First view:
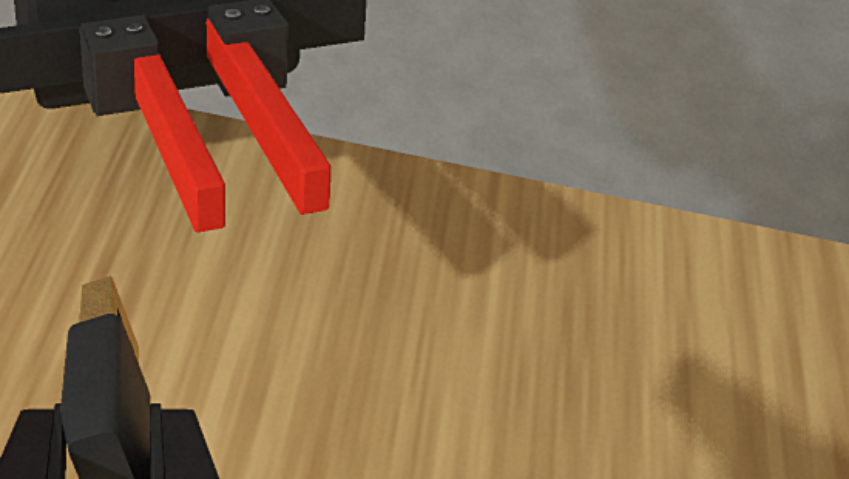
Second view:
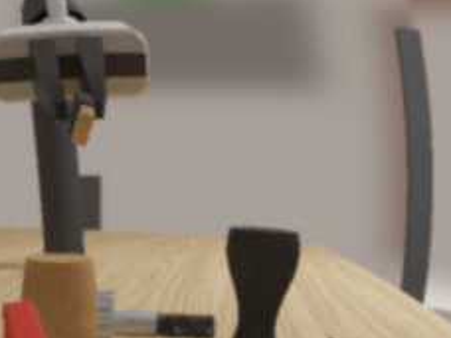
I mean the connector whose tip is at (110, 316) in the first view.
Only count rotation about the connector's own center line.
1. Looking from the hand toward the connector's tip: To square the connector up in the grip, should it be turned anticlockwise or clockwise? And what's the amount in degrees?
clockwise, 19 degrees

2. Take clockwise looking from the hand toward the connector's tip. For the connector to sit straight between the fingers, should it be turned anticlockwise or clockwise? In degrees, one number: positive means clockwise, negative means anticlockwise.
+19

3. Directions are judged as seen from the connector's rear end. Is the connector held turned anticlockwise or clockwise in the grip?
anticlockwise

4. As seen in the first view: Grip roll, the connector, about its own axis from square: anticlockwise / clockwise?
anticlockwise
